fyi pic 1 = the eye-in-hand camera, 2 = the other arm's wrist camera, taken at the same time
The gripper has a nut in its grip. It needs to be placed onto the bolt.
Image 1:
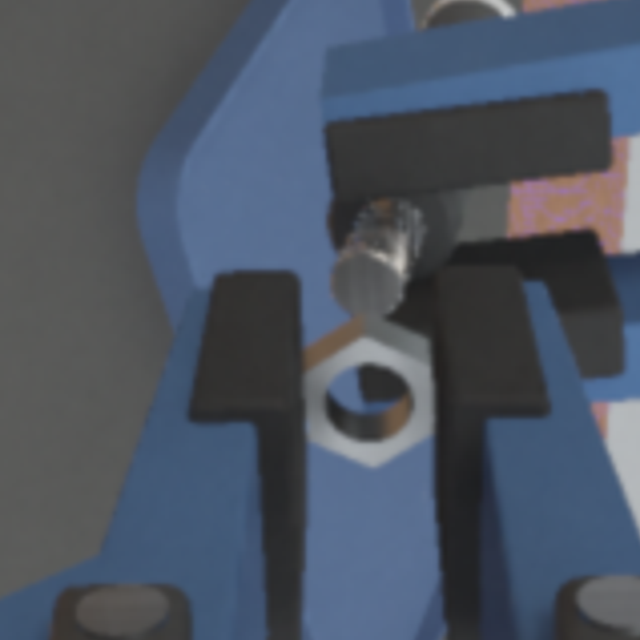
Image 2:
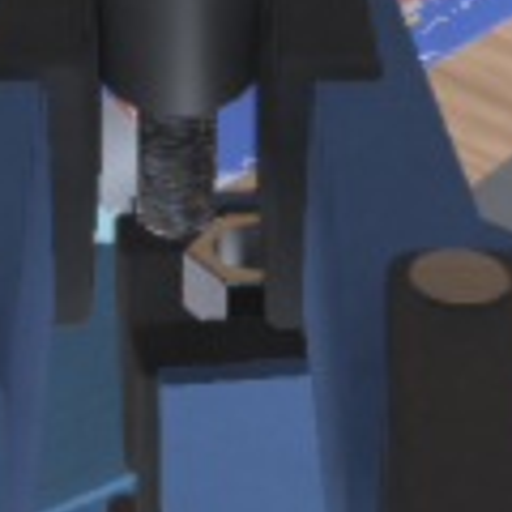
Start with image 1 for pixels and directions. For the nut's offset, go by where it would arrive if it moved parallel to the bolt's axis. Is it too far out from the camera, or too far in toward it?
Too far out from the camera, 5.5 mm.
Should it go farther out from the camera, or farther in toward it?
Farther in toward the camera, 5.5 mm.
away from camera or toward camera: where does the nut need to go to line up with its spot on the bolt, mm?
toward camera, 5.5 mm
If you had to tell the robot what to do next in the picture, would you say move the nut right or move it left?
I'd say move it left.
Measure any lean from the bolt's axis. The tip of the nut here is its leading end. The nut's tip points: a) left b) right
a
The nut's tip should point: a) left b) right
b
